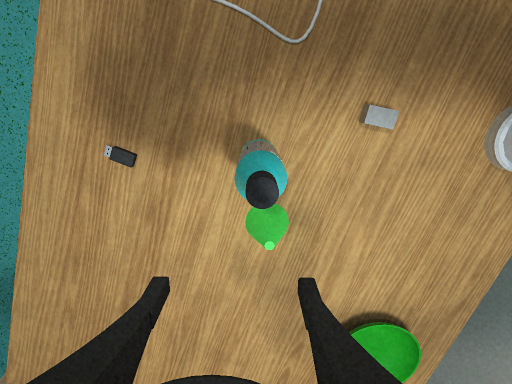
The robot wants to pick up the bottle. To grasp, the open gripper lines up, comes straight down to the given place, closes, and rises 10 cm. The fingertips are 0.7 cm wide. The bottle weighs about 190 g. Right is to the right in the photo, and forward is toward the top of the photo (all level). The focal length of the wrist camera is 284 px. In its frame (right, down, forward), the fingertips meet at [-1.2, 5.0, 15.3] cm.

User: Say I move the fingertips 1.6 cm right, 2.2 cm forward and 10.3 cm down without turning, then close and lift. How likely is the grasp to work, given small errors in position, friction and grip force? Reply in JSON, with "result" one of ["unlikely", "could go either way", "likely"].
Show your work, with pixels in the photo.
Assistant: Open fingertips: [219, 189] and [299, 190]
Their height above the table: 14.6 cm
Way in: clear.
The fingers overlap it by 1.0 cm from their tips.
Width at the pads: 2.7 cm
Once gripped, the pads press on it head-on.
Weight: about 190 g
Center of mass: [260, 169], 0.0 cm horizontally from the middle of where it's gripped
The pads can hold that.
Answer: {"result": "likely"}

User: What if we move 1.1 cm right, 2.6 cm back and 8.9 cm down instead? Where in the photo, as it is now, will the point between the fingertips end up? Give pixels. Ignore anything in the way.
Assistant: [254, 247]

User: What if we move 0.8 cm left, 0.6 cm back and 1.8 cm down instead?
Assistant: [223, 274]
